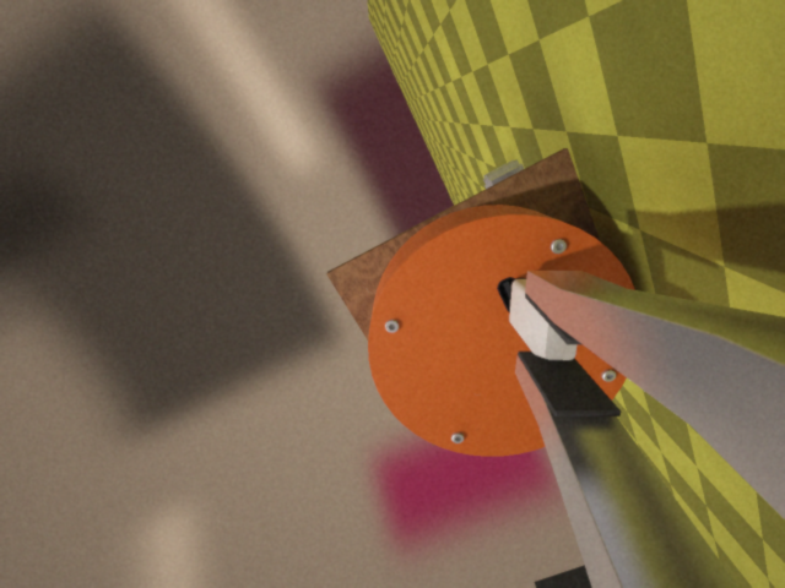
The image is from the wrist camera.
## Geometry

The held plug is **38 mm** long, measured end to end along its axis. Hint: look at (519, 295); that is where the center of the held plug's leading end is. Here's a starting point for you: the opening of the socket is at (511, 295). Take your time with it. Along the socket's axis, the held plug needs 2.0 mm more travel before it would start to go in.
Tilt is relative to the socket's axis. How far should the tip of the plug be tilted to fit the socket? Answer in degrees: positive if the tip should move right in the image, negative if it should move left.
-2°

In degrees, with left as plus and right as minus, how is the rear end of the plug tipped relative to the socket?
+2°

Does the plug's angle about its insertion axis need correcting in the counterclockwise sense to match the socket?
Yes.

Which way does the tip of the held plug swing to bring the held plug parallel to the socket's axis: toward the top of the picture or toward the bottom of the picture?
up

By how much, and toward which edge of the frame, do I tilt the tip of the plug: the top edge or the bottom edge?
5° toward the top edge

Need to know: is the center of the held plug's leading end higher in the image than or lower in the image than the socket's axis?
higher

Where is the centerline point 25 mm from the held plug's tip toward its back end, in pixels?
(544, 320)

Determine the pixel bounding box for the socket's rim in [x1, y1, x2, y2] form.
[498, 278, 524, 312]

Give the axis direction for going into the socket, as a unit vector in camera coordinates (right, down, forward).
[0.00, -0.33, 0.94]

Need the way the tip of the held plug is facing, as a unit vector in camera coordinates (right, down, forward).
[0.04, -0.25, 0.97]

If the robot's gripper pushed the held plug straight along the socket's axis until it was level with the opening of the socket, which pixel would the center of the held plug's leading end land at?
(517, 293)
